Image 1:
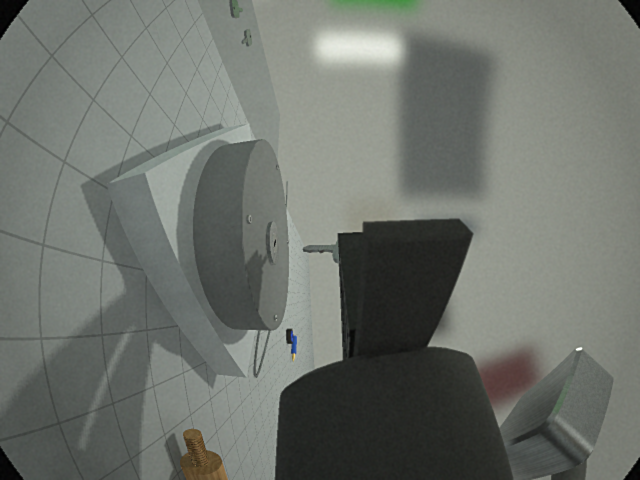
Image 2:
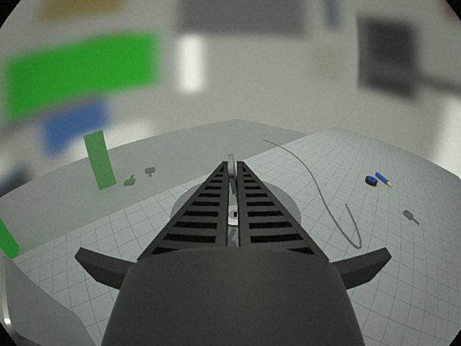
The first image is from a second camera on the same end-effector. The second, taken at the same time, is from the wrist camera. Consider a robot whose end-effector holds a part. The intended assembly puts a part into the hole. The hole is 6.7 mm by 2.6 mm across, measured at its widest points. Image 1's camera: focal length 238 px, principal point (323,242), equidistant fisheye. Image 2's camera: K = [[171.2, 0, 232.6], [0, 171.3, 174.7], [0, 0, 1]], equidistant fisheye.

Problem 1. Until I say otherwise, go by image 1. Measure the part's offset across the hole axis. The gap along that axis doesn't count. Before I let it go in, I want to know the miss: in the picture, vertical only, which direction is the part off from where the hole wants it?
Down
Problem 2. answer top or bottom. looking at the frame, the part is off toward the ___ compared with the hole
bottom
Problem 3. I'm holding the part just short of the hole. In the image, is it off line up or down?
down
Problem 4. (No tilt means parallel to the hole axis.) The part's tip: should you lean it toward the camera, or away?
toward
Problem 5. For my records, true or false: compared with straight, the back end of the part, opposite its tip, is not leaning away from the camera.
True
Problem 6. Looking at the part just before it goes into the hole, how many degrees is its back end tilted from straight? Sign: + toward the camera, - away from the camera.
+17.1°
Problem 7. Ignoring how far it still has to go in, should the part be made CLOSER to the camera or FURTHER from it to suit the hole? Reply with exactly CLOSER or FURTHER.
FURTHER
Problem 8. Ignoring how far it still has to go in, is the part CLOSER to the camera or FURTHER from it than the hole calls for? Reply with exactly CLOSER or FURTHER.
CLOSER
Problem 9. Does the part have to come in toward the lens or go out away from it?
out
